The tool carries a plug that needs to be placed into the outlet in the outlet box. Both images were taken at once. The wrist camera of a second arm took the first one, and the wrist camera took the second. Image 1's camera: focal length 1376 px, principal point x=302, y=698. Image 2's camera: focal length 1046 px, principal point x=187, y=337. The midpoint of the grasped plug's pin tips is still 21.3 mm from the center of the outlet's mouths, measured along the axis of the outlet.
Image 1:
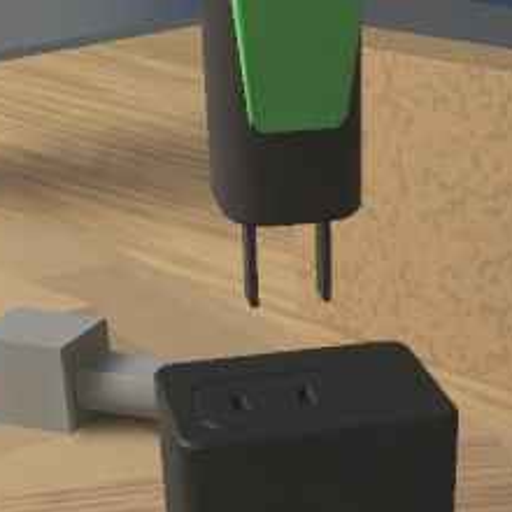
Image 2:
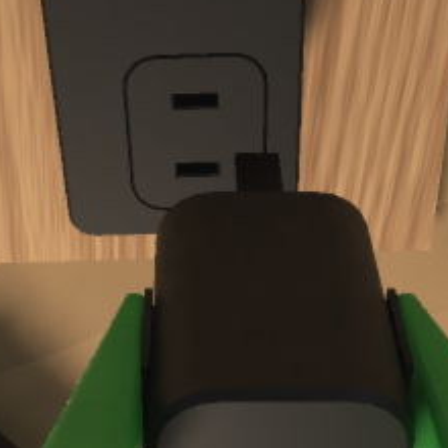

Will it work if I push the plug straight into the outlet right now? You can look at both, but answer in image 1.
No. Twist the plug 2° counterclockwise, as seen from its back end. Shift the plug 3.6 mm left and 7.9 mm away from the camera. Then push it straight in.
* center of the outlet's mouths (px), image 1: x=271, y=398
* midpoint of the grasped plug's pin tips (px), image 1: x=288, y=299
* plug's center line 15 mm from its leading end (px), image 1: x=285, y=211
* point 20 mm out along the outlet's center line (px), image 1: x=267, y=292
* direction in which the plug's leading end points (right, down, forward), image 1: [0.02, 0.82, 0.58]
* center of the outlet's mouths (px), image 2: x=197, y=135
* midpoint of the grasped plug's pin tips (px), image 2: x=254, y=193
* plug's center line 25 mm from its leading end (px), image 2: x=264, y=297
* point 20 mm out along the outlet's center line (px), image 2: x=198, y=201
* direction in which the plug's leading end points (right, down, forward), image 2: [0.00, -0.64, 0.76]
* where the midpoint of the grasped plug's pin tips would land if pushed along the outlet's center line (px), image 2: x=248, y=123
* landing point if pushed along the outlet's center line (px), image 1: x=291, y=414
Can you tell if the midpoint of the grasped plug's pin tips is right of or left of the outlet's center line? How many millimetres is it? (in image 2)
8.5 mm right
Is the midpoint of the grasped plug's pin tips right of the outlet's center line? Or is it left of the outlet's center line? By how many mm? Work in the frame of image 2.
8.5 mm right
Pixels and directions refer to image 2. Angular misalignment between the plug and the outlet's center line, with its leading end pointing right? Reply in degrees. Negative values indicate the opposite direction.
0
